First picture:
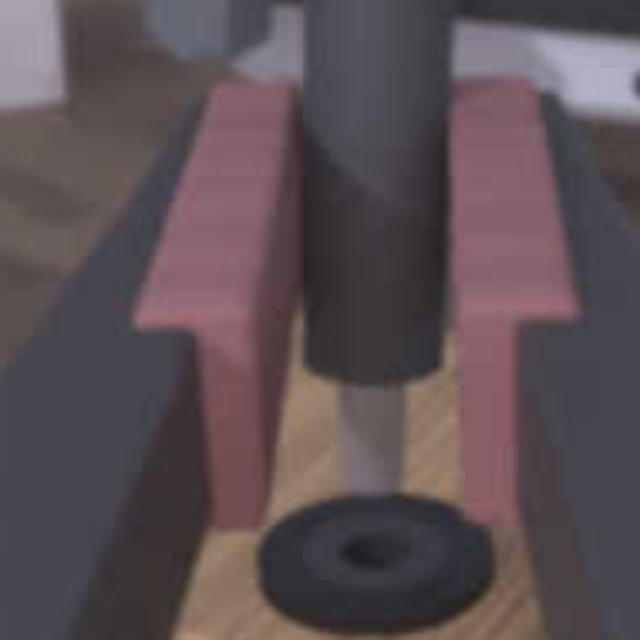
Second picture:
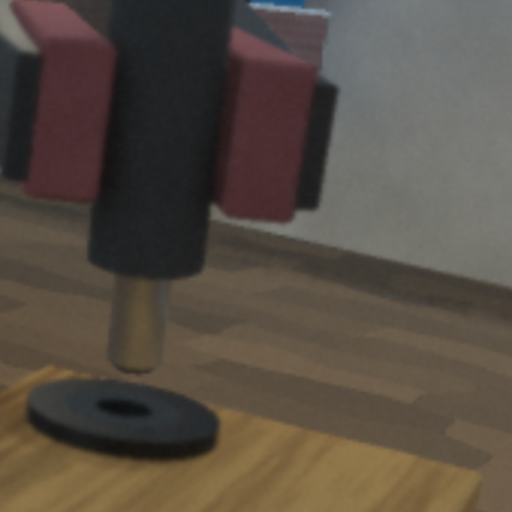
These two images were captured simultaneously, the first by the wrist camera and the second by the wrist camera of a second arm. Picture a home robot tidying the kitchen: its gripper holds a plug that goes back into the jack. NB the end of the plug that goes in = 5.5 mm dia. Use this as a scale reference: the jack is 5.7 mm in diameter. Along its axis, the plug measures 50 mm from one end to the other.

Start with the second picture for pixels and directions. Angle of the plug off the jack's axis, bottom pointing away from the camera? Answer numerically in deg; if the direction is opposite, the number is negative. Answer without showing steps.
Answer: 5.7
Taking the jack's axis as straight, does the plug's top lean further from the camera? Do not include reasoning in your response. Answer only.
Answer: no
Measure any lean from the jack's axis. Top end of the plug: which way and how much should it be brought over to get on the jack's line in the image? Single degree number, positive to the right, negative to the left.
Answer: 1.9°
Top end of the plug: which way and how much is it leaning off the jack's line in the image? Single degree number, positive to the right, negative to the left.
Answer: -1.9°
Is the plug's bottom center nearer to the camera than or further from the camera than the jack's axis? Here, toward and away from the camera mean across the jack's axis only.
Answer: nearer
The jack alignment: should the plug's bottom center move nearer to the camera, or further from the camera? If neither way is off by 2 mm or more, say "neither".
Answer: neither
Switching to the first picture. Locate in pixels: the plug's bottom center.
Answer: [371, 488]
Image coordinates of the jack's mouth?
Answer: [375, 551]
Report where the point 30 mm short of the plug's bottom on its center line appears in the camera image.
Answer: [376, 123]
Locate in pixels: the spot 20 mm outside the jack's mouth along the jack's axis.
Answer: [363, 326]
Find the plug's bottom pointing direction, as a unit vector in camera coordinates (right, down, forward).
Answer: [-0.04, 0.97, 0.24]
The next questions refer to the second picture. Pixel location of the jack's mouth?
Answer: [123, 408]
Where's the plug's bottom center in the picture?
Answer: [133, 366]
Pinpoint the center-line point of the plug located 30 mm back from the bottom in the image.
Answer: [166, 65]
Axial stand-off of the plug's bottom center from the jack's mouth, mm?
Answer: 4.9 mm
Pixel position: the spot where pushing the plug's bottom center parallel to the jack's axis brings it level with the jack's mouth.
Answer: [126, 413]
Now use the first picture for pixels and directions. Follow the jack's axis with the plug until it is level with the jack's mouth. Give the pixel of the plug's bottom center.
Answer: [374, 540]
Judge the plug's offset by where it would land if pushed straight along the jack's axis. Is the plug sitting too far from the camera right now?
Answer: Yes
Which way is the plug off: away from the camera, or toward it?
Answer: away
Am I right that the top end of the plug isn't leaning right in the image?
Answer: No
